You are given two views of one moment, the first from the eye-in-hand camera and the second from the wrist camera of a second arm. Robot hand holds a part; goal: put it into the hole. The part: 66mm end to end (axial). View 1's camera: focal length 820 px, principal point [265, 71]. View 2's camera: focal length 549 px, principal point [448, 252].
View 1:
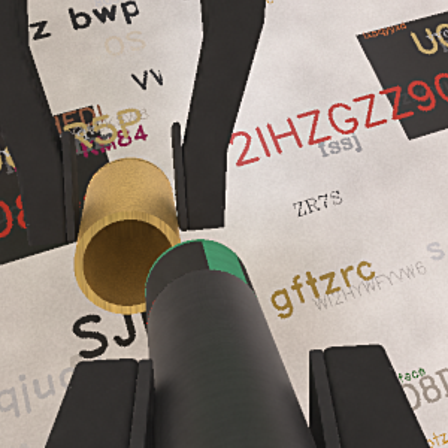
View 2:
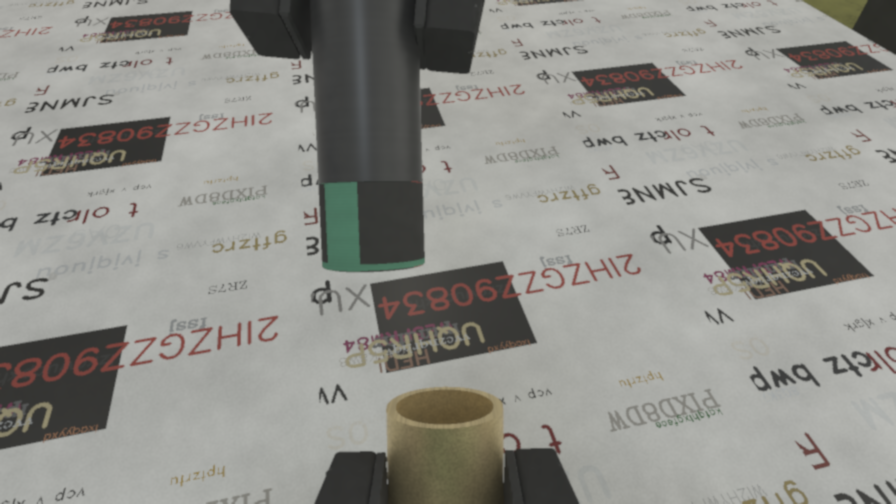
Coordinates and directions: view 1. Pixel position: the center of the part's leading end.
[197, 288]

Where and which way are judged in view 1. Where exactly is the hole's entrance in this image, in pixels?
[129, 263]

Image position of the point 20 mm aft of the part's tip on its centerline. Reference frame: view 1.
[208, 339]

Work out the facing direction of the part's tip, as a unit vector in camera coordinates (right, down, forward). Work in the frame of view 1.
[-0.17, -0.13, 0.98]

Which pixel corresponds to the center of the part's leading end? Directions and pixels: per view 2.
[374, 266]

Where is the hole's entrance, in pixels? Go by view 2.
[444, 405]

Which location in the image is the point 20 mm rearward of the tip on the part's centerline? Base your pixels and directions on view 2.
[370, 153]

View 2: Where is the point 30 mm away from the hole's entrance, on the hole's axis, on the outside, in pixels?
[442, 250]

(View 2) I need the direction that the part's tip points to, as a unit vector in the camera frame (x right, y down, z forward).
[0.02, 0.99, 0.10]

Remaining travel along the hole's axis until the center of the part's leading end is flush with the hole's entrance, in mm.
27.7 mm

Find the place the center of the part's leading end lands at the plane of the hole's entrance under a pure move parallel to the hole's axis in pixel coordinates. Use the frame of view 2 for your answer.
[377, 416]

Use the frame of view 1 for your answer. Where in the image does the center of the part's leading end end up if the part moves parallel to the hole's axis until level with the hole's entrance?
[187, 234]

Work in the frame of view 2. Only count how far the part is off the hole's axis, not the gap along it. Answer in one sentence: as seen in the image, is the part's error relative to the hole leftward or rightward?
Its error is leftward.

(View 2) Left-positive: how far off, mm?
12.6 mm

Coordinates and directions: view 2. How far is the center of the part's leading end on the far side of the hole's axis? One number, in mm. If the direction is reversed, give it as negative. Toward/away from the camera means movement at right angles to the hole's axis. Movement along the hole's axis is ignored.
-4.2

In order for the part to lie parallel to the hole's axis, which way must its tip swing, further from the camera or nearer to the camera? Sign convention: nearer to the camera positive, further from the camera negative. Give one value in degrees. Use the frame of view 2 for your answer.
1

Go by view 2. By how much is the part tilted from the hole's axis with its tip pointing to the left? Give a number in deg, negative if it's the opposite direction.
-1

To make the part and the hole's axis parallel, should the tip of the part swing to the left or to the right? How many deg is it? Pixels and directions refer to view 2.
1° left

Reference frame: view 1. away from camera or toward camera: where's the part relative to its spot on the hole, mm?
toward camera, 4.7 mm

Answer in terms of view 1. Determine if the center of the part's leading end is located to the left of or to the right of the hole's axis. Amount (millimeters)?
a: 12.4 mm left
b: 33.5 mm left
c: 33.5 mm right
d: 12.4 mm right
d

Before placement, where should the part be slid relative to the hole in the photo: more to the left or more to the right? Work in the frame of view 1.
It should be slid more to the left.
